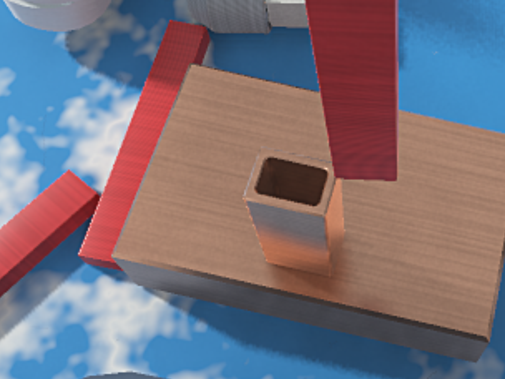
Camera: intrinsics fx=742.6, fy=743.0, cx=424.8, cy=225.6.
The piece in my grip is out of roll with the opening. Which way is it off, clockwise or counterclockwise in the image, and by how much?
Counterclockwise, by 10°.

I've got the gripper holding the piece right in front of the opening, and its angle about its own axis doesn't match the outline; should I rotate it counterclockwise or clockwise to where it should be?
Rotate it 10° clockwise.

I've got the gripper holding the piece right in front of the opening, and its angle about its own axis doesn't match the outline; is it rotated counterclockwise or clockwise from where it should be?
It's rotated 10° counterclockwise from where it should be.

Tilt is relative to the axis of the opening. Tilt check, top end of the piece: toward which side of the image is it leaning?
Left

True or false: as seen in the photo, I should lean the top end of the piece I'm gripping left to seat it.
False

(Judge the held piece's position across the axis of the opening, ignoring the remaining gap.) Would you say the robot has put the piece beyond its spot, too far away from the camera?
No

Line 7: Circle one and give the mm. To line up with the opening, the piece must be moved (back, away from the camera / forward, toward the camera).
Back, away from the camera, 4 mm

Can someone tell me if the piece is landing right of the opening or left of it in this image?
It's landing right of it.

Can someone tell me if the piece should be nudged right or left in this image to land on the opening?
It should be nudged left.

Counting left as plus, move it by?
13 mm

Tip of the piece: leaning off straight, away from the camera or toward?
Toward

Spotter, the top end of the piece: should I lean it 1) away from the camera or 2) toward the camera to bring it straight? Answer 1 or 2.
2

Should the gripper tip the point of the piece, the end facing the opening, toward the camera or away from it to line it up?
Away from it
